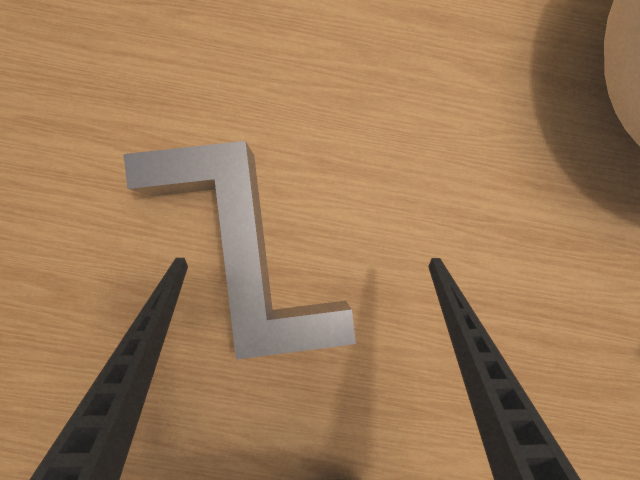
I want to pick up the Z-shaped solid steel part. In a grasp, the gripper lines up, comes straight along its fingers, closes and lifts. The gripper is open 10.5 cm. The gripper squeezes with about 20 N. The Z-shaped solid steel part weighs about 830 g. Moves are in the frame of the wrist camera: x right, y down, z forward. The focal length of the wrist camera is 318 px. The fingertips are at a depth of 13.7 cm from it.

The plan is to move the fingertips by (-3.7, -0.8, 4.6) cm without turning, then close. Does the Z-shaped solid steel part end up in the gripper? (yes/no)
yes

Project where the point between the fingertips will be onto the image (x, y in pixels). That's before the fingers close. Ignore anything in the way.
(247, 242)
